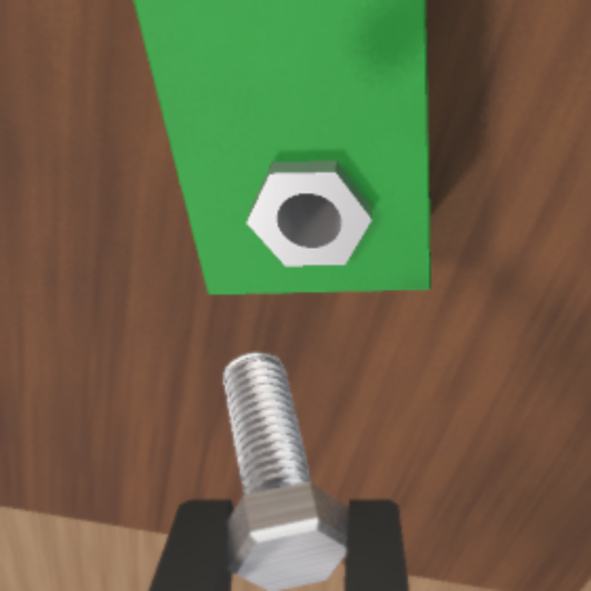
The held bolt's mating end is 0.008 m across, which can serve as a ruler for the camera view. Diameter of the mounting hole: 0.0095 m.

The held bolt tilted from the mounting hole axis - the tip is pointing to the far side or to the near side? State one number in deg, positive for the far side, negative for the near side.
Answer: -1
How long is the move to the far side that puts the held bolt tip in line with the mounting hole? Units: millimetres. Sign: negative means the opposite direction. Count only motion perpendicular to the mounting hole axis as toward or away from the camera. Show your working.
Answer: Tip at x=254, y=373, mounting hole at x=309, y=221
Gap along the axis ≈ 32.2 mm
Pushed straight in, it lands at x=276, y=215
Its miss has a component of 0.5 px to the near side
Scale that way ≈ 5.77 px/mm
Offset = 0.5 / 5.77 = 0.1 mm
Answer: 0.1
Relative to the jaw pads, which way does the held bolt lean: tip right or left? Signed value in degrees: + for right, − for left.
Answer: -14
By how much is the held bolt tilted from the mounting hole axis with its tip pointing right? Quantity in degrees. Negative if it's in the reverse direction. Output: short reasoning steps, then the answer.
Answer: Tip at x=254, y=373
20 mm back along its center line: x=280, y=501
If it were straight, that would be at x=236, y=499
The difference has a component of 43.7 px right
At about 8.94 px/mm, that's 43.7 / 8.94 = 4.9 mm
Its back end leans asin(4.9 / 20) = 14° that way, so its tip points left
Answer: -14
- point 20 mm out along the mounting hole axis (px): x=299, y=313
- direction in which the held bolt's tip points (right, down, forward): [-0.24, -0.81, 0.53]
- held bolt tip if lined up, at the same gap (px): x=292, y=379
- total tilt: 14 deg
